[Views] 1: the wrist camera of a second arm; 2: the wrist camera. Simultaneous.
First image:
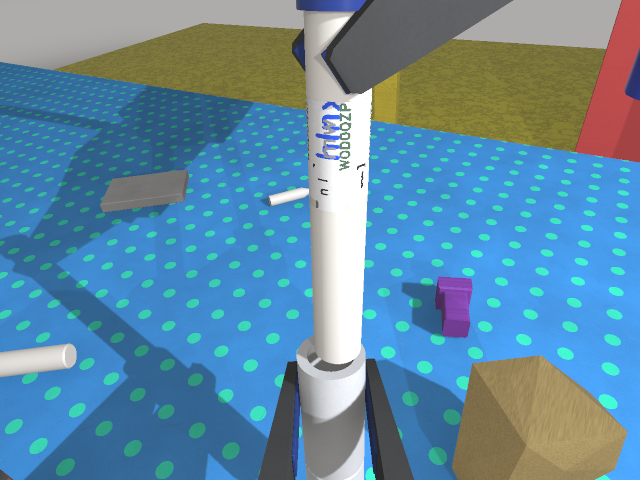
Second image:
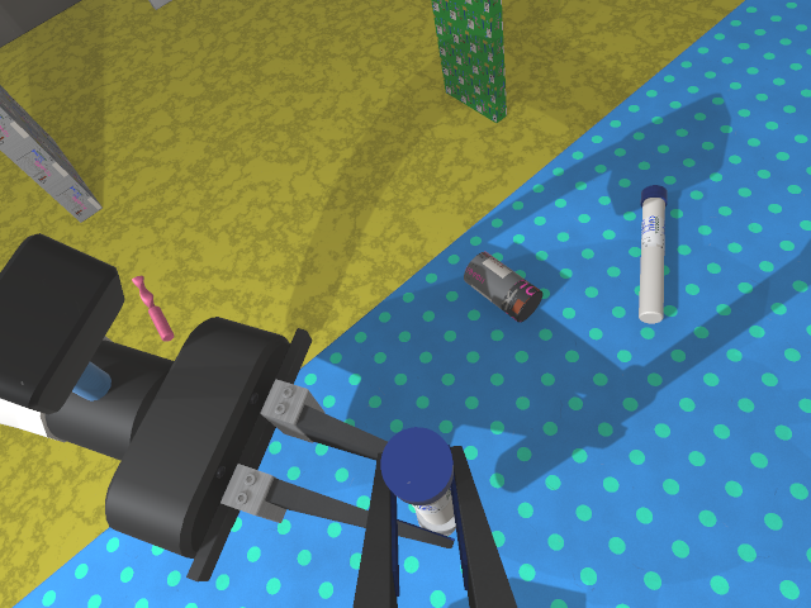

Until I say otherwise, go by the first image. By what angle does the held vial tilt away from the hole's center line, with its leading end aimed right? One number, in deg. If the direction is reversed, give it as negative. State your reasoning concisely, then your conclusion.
Leading end at (337, 348)
50 mm back along its center line: (338, 206)
If it were straight, that would be at (333, 201)
The difference has a component of 4.2 px right
At about 3.86 px/mm, that's 4.2 / 3.86 = 1.1 mm
Its tail end leans asin(1.1 / 50) = 1° that way, so its leading end points left
Answer: -1
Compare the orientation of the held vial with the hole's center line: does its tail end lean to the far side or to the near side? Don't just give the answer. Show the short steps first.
If it were straight, the held vial would be seen about 48° from end-on
It's seen about 45° from end-on
Its tail end leans 48 - 45 = 3° to the near side, so its leading end points to the far side
Answer: Near side
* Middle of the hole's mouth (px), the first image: (331, 354)
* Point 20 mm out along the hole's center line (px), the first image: (329, 302)
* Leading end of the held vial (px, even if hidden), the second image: (437, 506)
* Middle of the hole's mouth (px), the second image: (440, 502)
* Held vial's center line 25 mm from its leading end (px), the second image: (434, 499)
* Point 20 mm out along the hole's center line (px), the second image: (441, 496)
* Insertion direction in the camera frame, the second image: [0.03, 0.44, 0.90]
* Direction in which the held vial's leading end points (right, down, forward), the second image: [0.09, 0.43, 0.90]
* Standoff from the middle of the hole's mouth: 2.7 mm
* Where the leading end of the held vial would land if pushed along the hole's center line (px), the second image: (437, 507)
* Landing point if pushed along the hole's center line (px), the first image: (337, 355)
